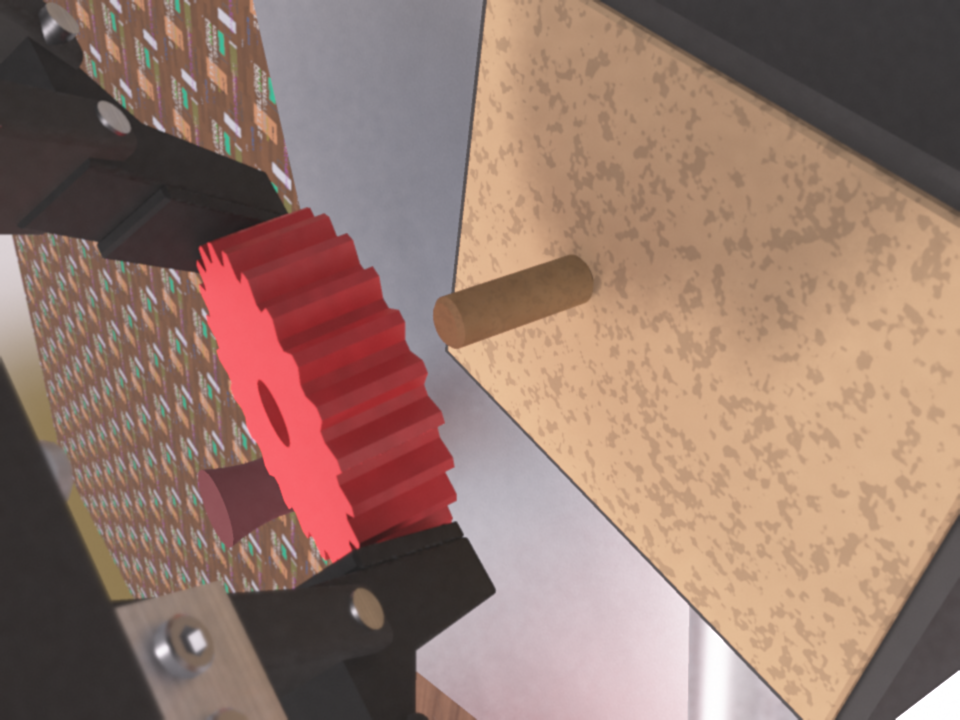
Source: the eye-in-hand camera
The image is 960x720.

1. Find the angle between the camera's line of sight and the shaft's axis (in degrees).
62

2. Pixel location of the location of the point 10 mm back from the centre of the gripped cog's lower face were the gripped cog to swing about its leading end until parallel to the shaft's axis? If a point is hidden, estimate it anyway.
(301, 396)

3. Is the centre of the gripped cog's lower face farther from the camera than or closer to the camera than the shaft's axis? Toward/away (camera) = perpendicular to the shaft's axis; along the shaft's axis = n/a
farther

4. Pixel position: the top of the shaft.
(444, 324)

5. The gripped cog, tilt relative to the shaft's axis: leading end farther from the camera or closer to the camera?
closer

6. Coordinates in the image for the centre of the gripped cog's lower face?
(365, 373)

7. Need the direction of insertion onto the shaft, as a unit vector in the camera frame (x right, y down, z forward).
[0.82, -0.30, 0.49]

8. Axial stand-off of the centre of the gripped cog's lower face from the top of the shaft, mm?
10.9 mm

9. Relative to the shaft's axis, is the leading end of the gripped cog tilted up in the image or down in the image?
up

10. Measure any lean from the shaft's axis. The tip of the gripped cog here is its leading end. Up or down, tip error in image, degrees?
Up 4°

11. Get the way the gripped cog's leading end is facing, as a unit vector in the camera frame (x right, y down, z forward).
[0.84, -0.38, 0.38]

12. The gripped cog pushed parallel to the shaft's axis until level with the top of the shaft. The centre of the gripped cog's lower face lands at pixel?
(430, 349)

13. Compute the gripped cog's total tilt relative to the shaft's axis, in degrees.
8
